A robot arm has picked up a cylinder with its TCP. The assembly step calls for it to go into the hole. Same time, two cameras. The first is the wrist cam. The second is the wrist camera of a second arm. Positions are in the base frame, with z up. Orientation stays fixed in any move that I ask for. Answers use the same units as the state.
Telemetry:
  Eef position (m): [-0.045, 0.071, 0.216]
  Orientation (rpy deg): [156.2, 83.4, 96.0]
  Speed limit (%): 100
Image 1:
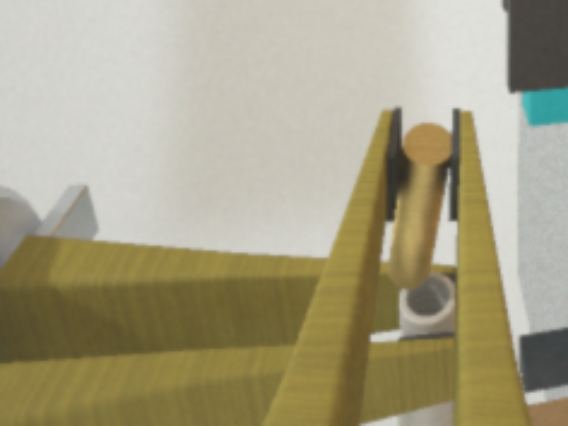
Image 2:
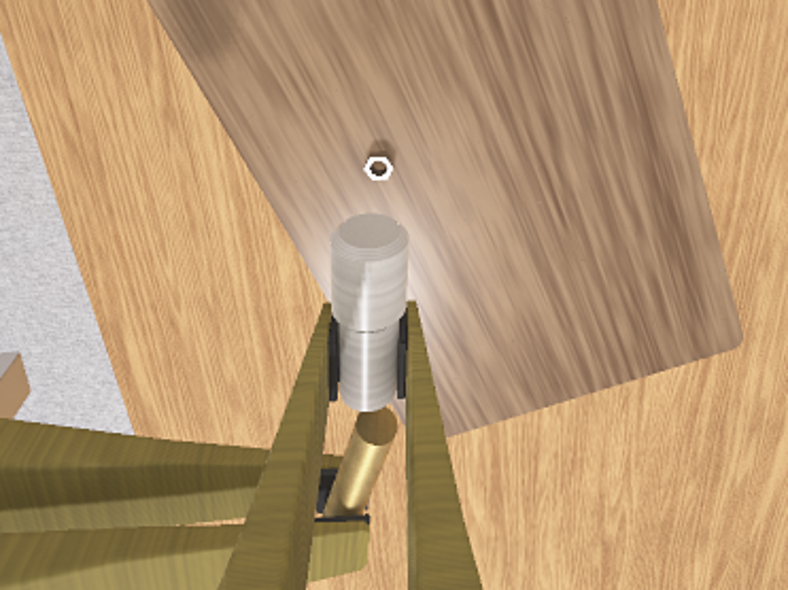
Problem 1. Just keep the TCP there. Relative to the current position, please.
[0.000, 0.000, 0.000]
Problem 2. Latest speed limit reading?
100%
